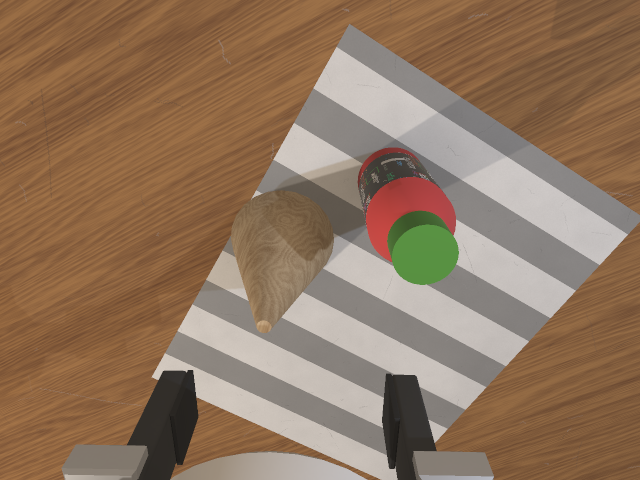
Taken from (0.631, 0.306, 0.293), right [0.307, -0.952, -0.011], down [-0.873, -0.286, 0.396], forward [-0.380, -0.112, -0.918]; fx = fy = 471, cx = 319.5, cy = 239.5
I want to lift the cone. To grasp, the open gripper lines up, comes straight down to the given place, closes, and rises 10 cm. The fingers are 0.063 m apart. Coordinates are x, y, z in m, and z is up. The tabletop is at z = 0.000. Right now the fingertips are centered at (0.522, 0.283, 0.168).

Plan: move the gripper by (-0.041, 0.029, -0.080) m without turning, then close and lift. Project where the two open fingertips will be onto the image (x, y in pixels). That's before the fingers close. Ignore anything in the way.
(163, 331) and (284, 333)

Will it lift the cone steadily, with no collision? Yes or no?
No
